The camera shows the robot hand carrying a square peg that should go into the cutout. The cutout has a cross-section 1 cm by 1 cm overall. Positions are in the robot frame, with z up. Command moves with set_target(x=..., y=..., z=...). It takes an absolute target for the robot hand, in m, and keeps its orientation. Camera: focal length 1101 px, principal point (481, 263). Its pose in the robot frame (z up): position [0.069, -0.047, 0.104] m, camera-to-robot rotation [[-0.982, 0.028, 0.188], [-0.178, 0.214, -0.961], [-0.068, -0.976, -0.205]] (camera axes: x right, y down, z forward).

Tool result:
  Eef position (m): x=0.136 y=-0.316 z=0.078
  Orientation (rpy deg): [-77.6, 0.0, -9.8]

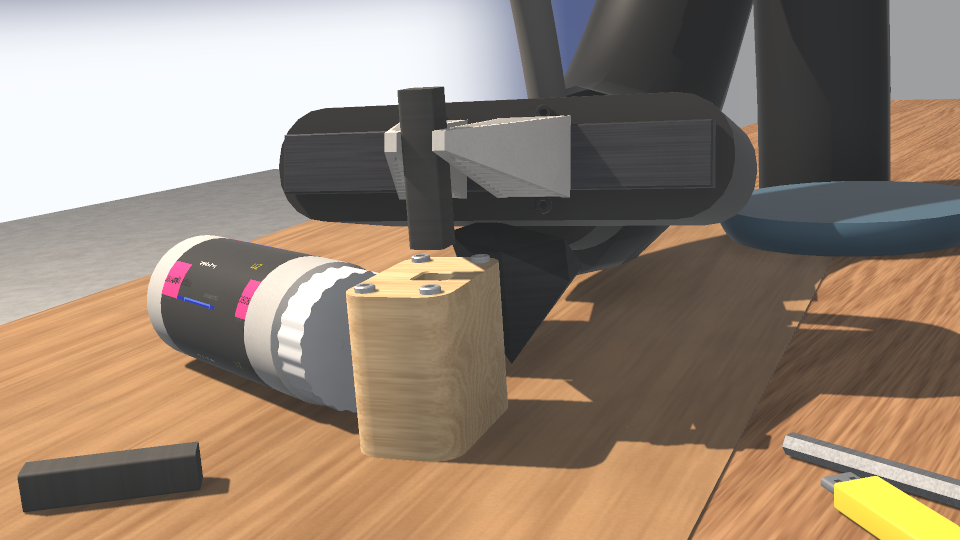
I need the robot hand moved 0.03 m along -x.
set_target(x=0.106, y=-0.316, z=0.078)

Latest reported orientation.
[-77.6, 0.0, -9.8]
